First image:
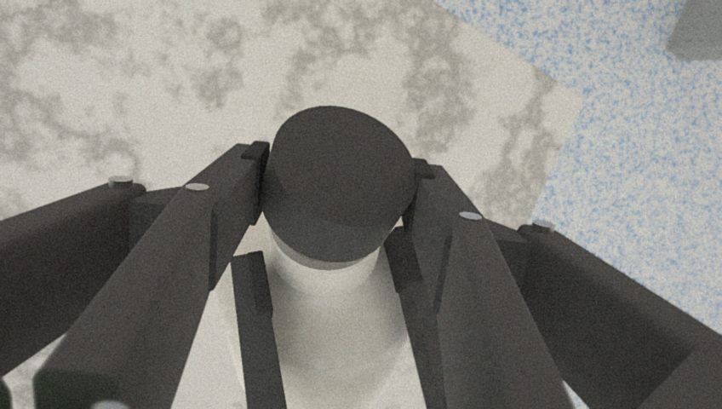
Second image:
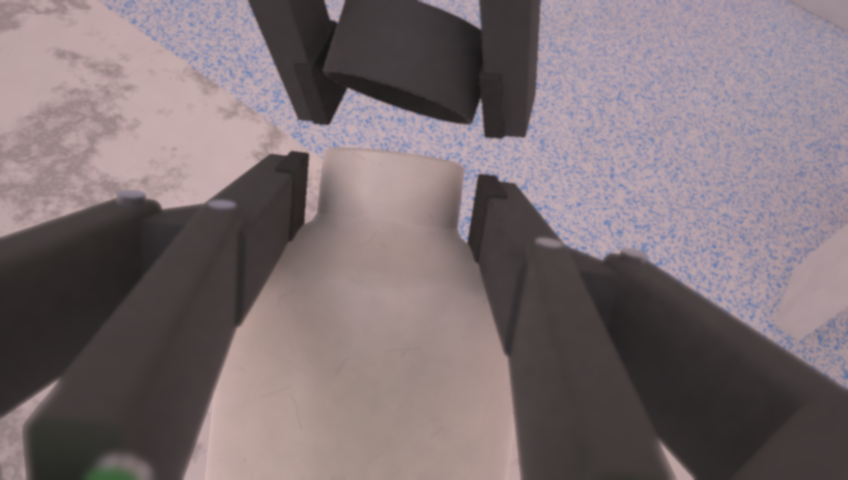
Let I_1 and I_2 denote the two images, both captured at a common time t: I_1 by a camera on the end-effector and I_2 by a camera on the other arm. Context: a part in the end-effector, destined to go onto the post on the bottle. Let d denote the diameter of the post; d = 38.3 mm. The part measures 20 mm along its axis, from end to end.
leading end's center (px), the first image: (328,202)
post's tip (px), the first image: (326,220)
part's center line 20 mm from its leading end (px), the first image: (346,162)
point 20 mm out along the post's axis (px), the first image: (329,184)
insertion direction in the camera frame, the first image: [-0.09, 0.56, 0.82]
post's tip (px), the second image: (394,158)
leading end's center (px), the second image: (398,99)
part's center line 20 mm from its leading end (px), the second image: (422,25)
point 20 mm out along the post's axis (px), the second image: (403,83)
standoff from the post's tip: 15.3 mm
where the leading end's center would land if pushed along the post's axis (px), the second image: (391,156)
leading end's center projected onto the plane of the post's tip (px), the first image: (325,228)
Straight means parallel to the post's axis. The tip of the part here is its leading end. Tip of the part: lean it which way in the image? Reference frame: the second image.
Right
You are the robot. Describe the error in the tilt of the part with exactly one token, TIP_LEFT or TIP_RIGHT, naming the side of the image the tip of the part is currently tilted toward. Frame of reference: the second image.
TIP_LEFT
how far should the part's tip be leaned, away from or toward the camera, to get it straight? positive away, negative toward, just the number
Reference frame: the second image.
-3°
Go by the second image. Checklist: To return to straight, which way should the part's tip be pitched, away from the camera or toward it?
The tip should be pitched 3° toward the camera.
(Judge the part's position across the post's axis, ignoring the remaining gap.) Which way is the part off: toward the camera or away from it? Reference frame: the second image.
Toward the camera, 3.0 mm.
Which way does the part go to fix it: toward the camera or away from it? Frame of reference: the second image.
Away from the camera, 3.0 mm.
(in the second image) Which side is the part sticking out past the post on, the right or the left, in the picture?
left
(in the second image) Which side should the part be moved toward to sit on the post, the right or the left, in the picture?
right
